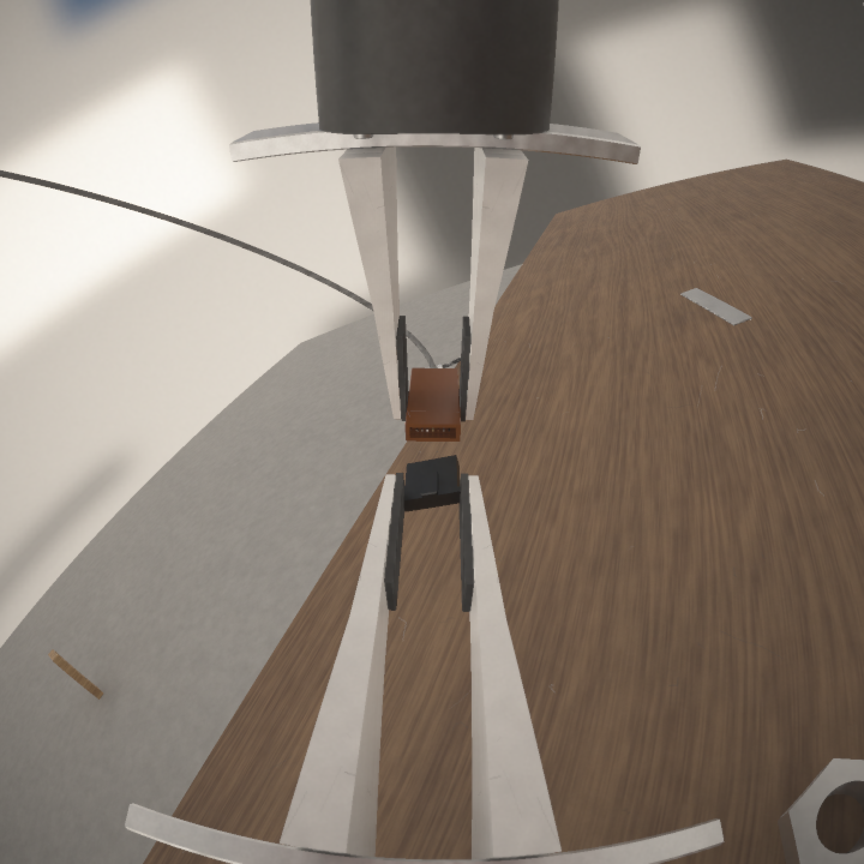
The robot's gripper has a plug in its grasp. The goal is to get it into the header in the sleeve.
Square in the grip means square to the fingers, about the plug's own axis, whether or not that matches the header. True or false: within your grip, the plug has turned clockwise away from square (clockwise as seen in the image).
False

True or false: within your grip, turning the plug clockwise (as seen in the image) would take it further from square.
False

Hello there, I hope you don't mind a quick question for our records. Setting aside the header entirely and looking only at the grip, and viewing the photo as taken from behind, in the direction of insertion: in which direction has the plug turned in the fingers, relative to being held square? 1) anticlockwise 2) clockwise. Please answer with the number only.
1

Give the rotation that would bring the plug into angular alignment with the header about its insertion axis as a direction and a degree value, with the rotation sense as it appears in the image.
clockwise 14 deg

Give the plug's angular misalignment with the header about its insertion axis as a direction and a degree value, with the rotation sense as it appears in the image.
anticlockwise 14 deg

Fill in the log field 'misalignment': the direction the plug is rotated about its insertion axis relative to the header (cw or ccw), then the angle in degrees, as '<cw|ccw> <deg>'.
ccw 14

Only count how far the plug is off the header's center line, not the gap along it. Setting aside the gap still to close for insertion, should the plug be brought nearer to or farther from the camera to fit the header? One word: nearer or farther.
farther

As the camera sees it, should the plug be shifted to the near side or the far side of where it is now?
the far side

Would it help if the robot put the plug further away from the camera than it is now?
Yes
